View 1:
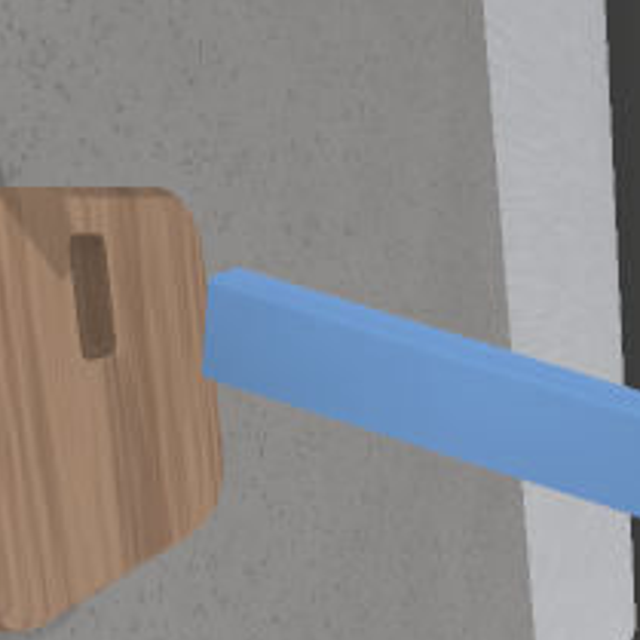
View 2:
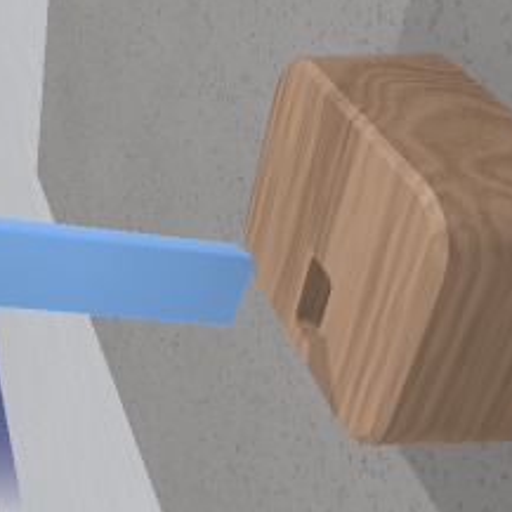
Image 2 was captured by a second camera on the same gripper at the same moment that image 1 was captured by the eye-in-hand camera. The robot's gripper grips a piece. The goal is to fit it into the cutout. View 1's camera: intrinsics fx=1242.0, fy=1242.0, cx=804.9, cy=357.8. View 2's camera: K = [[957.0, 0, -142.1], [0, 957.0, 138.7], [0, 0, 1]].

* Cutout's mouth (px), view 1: (93, 296)
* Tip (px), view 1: (222, 322)
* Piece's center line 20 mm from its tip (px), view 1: (385, 373)
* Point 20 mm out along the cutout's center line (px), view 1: (276, 289)
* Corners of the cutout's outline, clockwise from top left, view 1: (67, 234), (104, 231), (117, 353), (81, 363)
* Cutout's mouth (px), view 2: (312, 301)
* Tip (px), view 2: (230, 284)
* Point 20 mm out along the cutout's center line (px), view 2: (187, 305)
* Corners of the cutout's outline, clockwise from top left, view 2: (312, 252), (333, 283), (313, 350), (294, 319)
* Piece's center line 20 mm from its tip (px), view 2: (123, 274)
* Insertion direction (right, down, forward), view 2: [1.00, -0.03, 0.00]
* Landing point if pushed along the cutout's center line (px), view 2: (315, 282)
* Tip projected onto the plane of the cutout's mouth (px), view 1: (100, 326)
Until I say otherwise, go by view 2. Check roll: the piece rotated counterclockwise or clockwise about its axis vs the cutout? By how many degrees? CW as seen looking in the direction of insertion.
12° counterclockwise
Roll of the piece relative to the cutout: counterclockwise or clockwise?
Counterclockwise
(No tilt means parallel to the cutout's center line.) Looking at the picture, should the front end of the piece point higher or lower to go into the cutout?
higher
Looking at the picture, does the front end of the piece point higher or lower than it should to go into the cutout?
lower
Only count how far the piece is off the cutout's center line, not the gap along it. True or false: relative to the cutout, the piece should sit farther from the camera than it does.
True
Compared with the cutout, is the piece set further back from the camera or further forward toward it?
Further forward
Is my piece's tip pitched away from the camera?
Yes.
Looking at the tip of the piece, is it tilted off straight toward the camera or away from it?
Away
